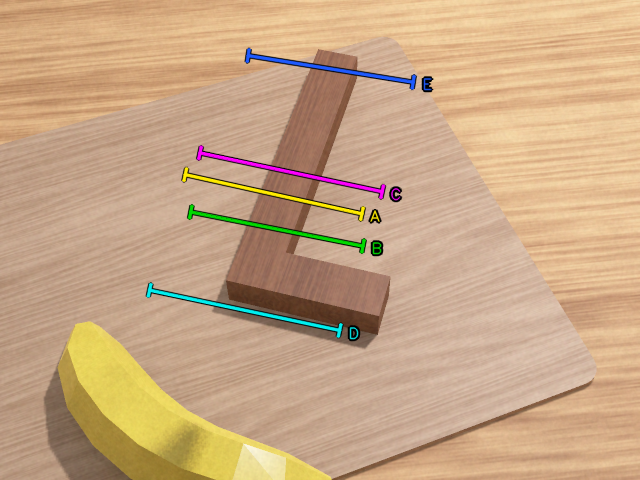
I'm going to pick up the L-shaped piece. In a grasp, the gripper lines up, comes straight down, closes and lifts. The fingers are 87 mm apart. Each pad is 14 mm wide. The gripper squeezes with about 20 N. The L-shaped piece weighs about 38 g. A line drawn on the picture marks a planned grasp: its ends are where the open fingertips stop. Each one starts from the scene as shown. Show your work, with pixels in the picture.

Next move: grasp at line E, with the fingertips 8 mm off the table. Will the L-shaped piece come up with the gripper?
Open fingertips: (248, 55) and (413, 82)
Way in: clear.
The fingers overlap it by 7 mm from their tips.
Width at the pads: 20 mm
Once gripped, the pads press on it head-on.
Weight: about 38 g
Center of mass: (305, 198), 85 mm horizontally from the middle of where it's gripped
The pads can hold that.
Answer: Yes

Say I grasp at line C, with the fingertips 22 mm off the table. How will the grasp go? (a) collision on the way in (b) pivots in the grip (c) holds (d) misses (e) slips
Open fingertips: (199, 152) and (382, 191)
Way in: clear.
Between the pads: nothing. They close 7 mm short of it.
Answer: d

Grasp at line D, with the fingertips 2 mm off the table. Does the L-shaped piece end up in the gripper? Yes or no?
Open fingertips: (149, 290) and (339, 330)
Way in: a finger hits the L-shaped piece at (341, 307).
Answer: No
